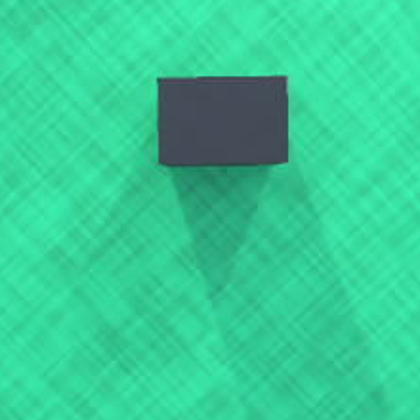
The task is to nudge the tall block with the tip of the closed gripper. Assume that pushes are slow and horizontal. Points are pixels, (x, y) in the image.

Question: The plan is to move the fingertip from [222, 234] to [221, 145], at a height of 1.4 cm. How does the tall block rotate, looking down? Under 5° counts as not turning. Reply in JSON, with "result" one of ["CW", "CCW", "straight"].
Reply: {"result": "straight"}
